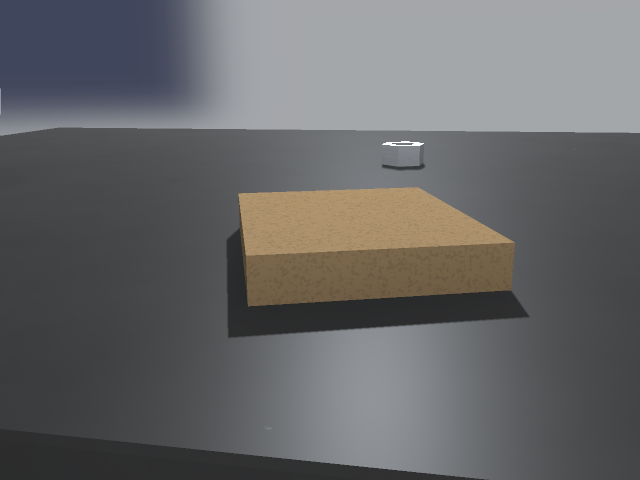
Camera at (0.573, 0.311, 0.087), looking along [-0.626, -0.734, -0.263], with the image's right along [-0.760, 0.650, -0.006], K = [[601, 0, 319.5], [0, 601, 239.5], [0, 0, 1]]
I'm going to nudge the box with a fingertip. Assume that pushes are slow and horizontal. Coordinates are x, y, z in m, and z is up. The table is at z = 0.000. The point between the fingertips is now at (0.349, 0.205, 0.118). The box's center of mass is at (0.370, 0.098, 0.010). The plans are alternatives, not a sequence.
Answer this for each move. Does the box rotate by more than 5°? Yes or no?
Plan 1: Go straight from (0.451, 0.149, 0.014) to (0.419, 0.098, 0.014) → Yes
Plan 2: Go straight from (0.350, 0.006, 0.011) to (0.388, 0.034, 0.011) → Yes
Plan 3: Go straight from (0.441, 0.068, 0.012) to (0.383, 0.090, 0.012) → No
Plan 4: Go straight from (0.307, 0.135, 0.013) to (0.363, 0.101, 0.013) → No
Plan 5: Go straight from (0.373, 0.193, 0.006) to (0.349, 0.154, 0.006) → Yes
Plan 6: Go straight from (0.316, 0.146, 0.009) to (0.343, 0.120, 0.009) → No
